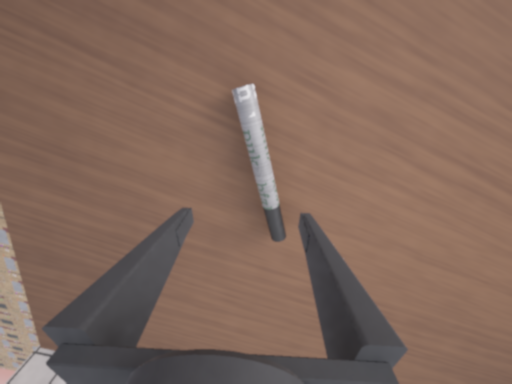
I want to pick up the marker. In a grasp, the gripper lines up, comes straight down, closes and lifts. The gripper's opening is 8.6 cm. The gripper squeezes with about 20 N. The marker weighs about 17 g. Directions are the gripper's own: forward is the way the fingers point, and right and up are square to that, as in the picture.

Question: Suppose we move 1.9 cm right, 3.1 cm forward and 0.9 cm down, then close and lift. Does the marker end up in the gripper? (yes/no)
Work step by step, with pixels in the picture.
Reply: Open fingertips: (224, 204) and (312, 208)
Their height above the table: 0.5 cm
Way in: clear.
The fingers overlap it by 1.2 cm from their tips.
Width at the pads: 1.9 cm
Once gripped, the pads press on it head-on.
Weight: about 17 g
Center of mass: (264, 176), 3.2 cm horizontally from the middle of where it's gripped
The pads can hold that.
Answer: yes
